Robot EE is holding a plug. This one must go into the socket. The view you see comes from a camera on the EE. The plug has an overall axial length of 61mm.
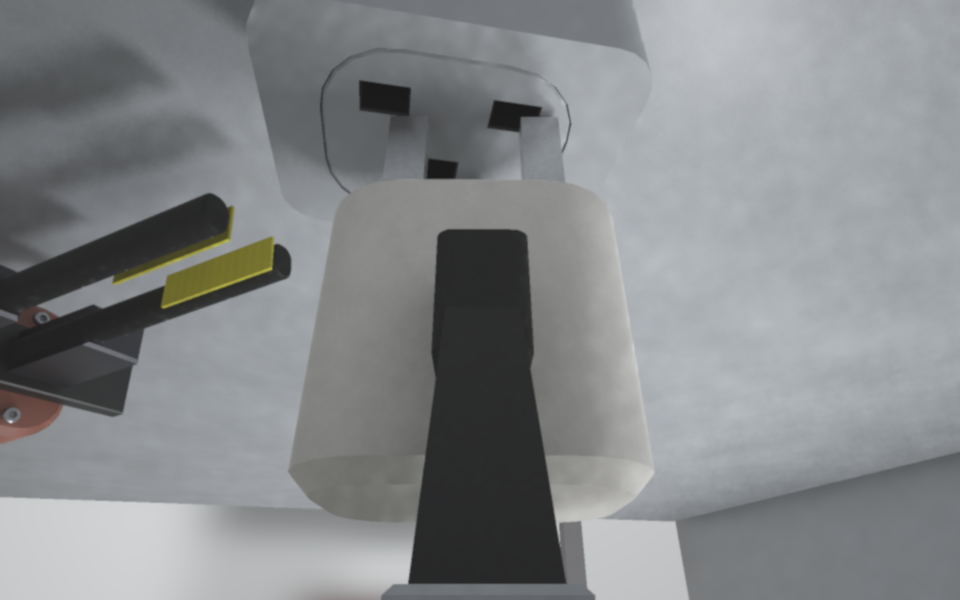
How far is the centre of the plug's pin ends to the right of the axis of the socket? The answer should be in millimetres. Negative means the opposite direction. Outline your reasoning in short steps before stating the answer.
Tip at [474, 164], socket at [444, 150]
Gap along the axis ≈ 0.8 mm
Pushed straight in, it lands at [474, 161]
Its miss has a component of 30.4 px to the right
Scale that way ≈ 5.36 px/mm
Offset = 30.4 / 5.36 = 5.7 mm
Answer: 5.7

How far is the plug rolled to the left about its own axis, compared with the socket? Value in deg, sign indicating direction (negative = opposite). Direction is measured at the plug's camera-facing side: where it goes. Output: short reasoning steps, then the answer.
Across its tip, its midline runs from [399, 163] to [549, 164]
Matched to the socket, that would run from [398, 154] to [546, 173]
So it's rolled about 9° to the left
Answer: 9

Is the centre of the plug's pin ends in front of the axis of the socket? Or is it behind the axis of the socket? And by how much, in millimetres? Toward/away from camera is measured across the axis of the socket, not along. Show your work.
Tip at [474, 164], socket at [444, 150]
Gap along the axis ≈ 0.8 mm
Pushed straight in, it lands at [474, 161]
Its miss has a component of 9.6 px away from the viewer
Scale that way ≈ 3.98 px/mm
Offset = 9.6 / 3.98 = 2.4 mm
Answer: 2.4 mm behind

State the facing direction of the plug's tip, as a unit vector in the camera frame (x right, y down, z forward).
[0.00, -0.86, 0.51]

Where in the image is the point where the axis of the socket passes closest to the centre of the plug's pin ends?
[444, 153]

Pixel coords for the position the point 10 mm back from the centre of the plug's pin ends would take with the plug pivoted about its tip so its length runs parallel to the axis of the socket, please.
[474, 205]
